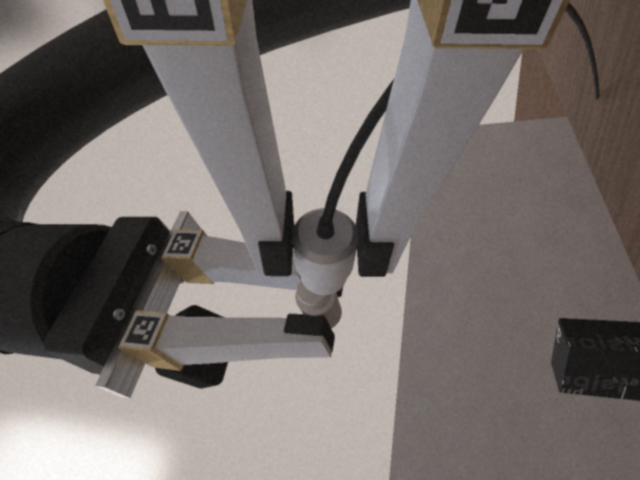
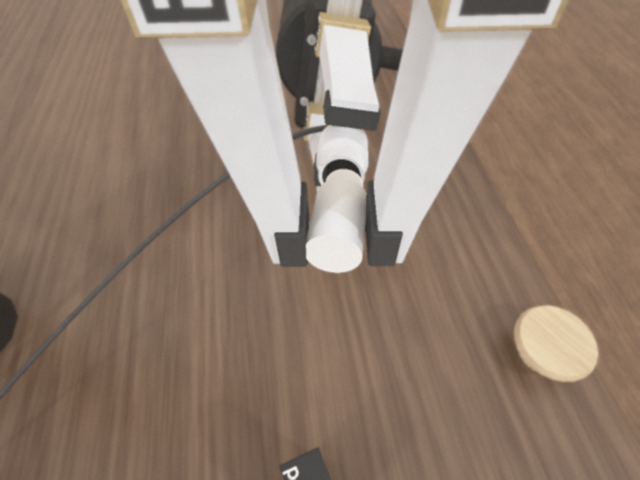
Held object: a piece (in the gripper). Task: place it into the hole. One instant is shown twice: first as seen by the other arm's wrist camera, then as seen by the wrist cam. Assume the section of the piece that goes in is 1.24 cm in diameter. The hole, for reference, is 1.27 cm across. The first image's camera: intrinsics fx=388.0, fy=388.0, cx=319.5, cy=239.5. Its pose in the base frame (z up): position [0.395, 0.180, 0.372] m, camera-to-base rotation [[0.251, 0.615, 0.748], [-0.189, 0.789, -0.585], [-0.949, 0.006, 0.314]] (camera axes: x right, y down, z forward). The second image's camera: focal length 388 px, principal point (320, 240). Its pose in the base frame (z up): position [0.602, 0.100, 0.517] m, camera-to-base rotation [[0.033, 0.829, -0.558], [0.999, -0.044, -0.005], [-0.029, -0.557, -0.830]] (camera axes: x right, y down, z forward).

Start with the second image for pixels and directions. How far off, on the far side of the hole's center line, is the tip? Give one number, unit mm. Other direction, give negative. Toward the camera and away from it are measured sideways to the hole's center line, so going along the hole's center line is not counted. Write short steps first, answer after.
The second image: tip at (344, 183), hole at (341, 176)
The first image: tip at (312, 288), hole at (323, 273)
Let g be the gap along the axis, d the offset away from the second image's camera, and s the offset to the right in the second image
s ≈ 1.2 mm
In the second image it looks 2.3 mm out along the axis: 0.51 g + 0.86 d - 0.01 s = 2.3
In the first image it looks -4.2 mm across the axis (right is positive): 0.99 d - 0.11 s = -4.2
Solving: g = 11.5 mm, d = -4.1 mm
Final answer: -4.1

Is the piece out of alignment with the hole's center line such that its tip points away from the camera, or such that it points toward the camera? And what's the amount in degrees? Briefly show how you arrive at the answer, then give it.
If it were straight, the piece would be seen about 32° from end-on
It's seen about 41° from end-on
Its tail end leans 41 - 32 = 9° away from the camera, so its tip points toward the camera
Final answer: toward, 9 degrees

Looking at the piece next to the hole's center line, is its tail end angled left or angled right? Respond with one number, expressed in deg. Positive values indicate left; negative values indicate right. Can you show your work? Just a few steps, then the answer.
Tip at (344, 183)
30 mm back along its center line: (333, 253)
If it were straight, that would be at (341, 242)
The difference has a component of 8.2 px left
At about 3.64 px/mm, that's 8.2 / 3.64 = 2.3 mm
Its tail end leans asin(2.3 / 30) = 4° that way, so its tip points right
Final answer: 4

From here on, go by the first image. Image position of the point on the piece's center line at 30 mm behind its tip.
(323, 312)

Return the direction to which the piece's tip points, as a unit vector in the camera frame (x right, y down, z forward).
[-0.15, -0.46, -0.87]

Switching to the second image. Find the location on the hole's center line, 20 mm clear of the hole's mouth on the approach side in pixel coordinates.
(339, 208)

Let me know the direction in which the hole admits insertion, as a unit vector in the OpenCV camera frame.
[0.07, -0.64, 0.77]

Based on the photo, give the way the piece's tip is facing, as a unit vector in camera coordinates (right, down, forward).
[0.15, -0.74, 0.65]

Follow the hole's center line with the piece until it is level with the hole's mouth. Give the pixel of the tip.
(345, 166)

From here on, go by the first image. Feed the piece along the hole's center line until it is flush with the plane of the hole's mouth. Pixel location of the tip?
(311, 275)

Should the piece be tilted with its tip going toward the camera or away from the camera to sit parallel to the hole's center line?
away
